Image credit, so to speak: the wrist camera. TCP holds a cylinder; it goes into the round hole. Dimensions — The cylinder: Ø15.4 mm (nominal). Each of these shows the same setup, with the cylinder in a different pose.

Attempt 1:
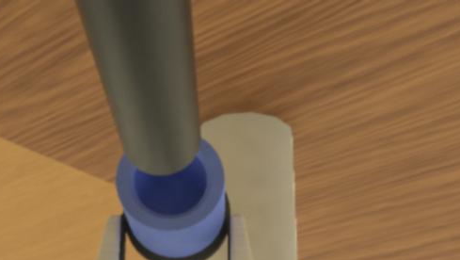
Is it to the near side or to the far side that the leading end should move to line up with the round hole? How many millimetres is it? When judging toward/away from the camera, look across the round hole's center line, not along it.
0 mm
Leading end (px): (161,138)
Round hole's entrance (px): (170,178)
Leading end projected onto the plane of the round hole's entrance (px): (169,178)
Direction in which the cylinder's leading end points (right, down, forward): [0.00, 0.27, 0.96]

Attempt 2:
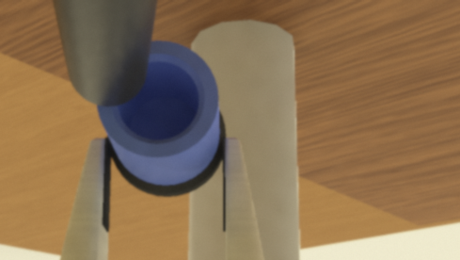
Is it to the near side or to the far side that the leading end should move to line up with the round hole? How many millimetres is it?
Near side, 8 mm
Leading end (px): (107,67)
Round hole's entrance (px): (157,98)
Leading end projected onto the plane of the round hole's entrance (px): (109,72)
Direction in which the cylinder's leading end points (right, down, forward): [-0.15, 0.05, 0.99]

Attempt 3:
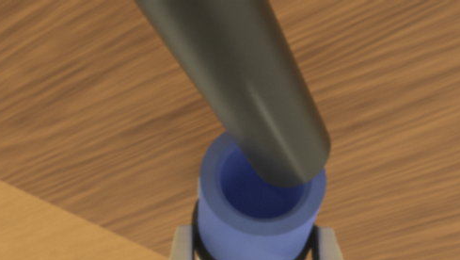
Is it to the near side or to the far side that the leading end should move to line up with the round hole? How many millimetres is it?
Near side, 5 mm
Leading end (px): (290,149)
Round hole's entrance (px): (263,177)
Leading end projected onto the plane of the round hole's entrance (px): (288,158)
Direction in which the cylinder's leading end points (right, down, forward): [0.32, 0.31, 0.89]

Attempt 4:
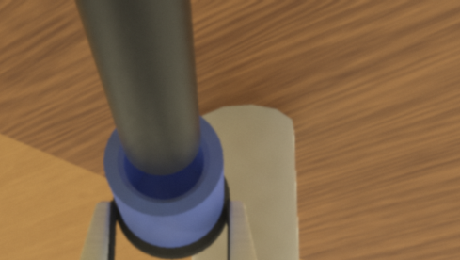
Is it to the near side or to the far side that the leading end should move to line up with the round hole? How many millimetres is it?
Near side, 2 mm
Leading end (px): (161,138)
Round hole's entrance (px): (163,159)
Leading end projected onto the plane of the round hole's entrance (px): (163,151)
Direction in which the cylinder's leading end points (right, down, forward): [0.00, 0.27, 0.96]

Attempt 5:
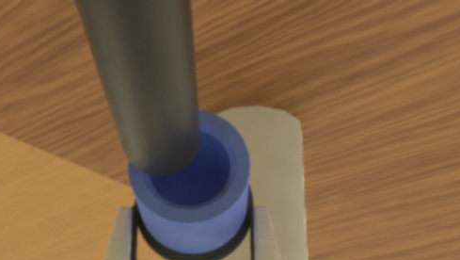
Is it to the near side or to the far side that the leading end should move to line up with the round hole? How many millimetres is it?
Near side, 5 mm
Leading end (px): (161,138)
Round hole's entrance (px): (189,164)
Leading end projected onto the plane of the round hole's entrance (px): (162,146)
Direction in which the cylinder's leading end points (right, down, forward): [0.00, 0.27, 0.96]
